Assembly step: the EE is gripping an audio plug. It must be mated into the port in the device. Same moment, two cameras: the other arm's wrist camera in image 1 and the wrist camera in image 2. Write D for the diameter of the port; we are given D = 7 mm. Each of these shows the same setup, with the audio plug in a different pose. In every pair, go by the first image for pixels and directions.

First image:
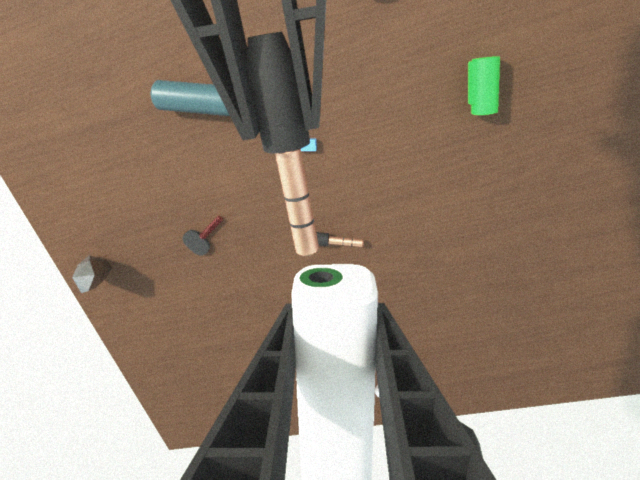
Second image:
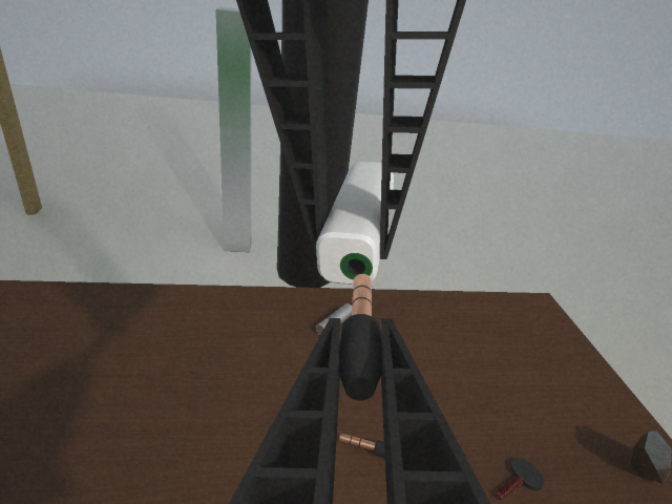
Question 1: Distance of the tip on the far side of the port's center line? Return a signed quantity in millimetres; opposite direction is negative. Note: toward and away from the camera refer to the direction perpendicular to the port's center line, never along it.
0.6
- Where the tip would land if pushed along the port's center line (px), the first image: (308, 276)
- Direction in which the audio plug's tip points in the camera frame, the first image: [0.15, 0.87, 0.47]

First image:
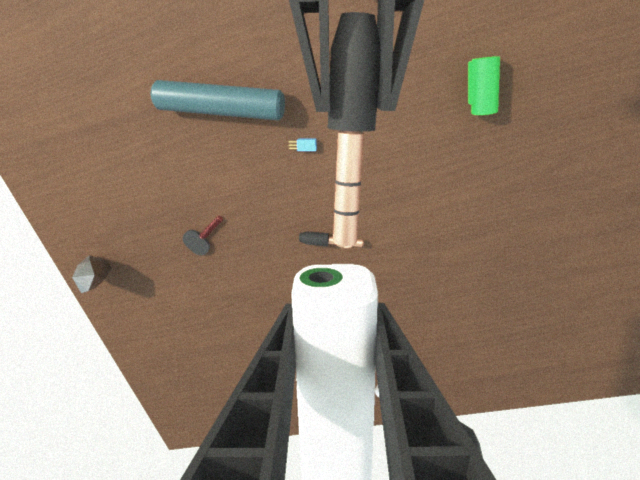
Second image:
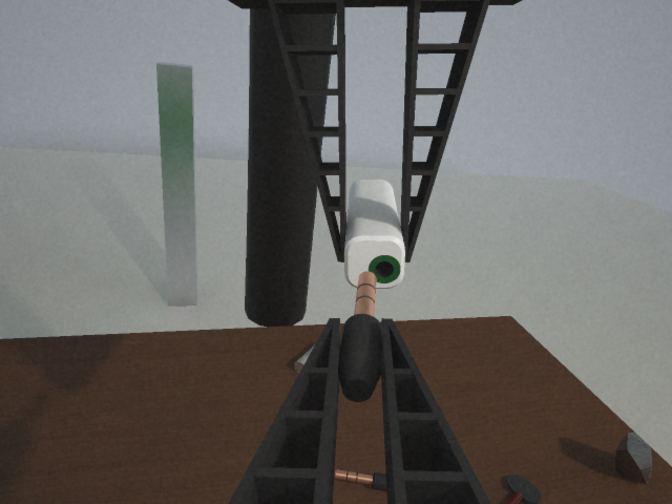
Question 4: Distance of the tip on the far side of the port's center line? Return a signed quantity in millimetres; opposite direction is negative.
-2.4
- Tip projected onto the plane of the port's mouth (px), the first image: (344, 280)
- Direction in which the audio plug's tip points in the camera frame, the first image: [-0.04, 0.94, 0.34]

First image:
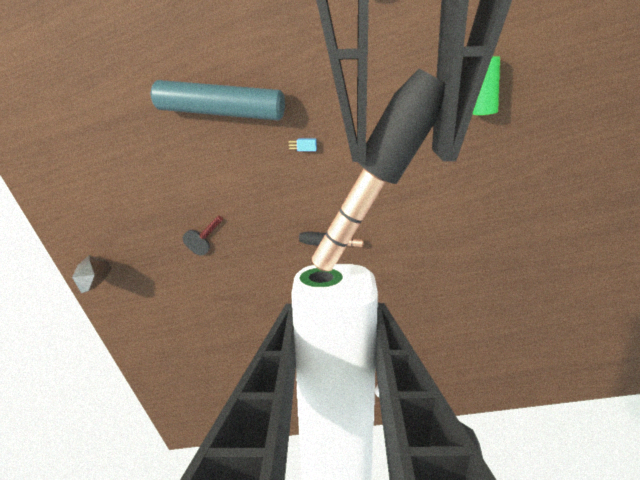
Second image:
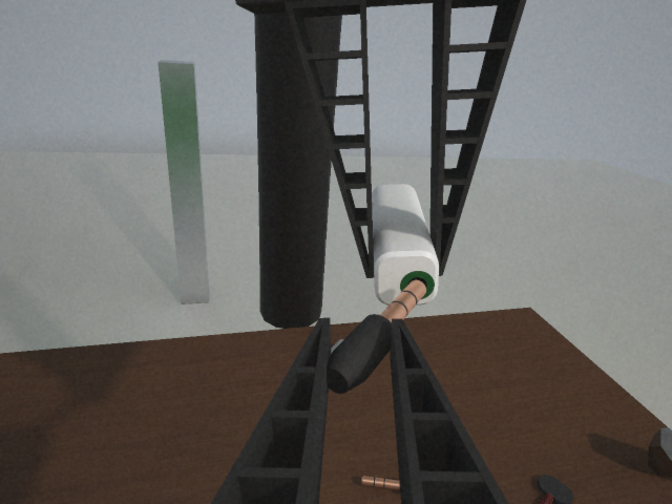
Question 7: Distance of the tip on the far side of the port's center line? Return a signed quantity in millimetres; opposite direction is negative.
-2.2
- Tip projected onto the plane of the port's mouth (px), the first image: (321, 280)
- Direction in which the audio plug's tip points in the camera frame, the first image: [-0.47, 0.80, 0.38]

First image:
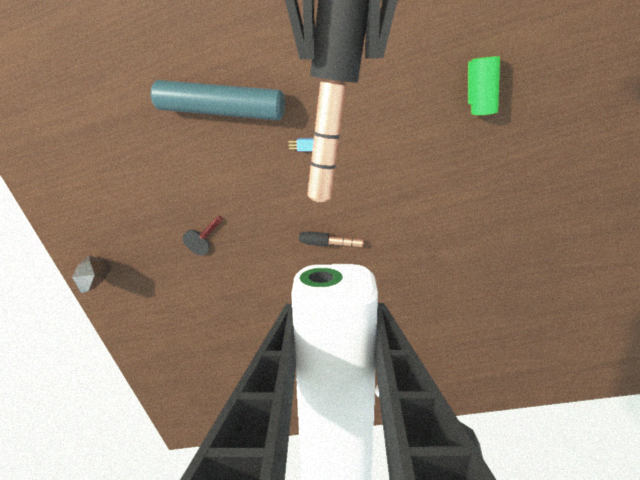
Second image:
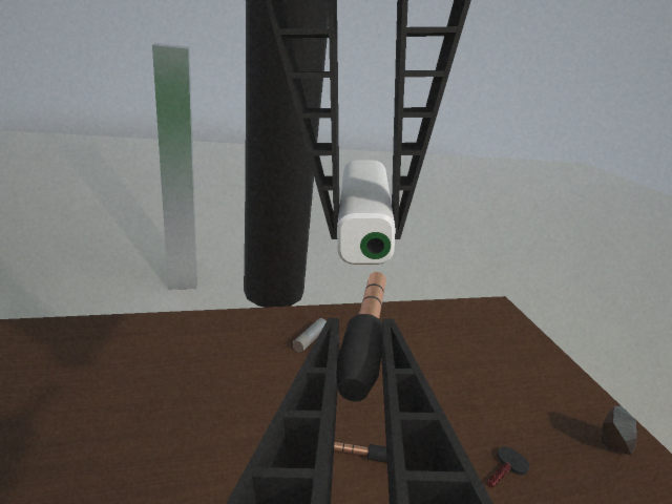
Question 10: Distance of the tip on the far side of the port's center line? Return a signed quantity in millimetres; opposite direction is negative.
1.5
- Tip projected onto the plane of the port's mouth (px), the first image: (320, 274)
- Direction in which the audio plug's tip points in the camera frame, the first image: [-0.13, 0.92, 0.38]

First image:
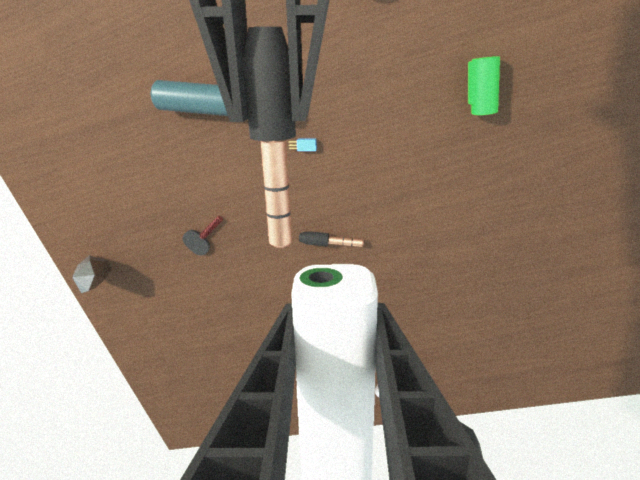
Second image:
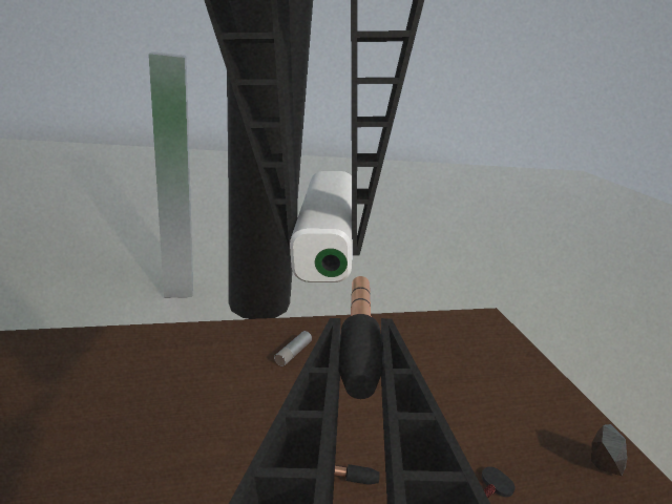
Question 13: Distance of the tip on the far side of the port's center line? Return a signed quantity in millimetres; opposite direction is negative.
4.2
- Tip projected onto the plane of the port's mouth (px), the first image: (282, 272)
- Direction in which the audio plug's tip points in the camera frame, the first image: [0.02, 0.91, 0.42]
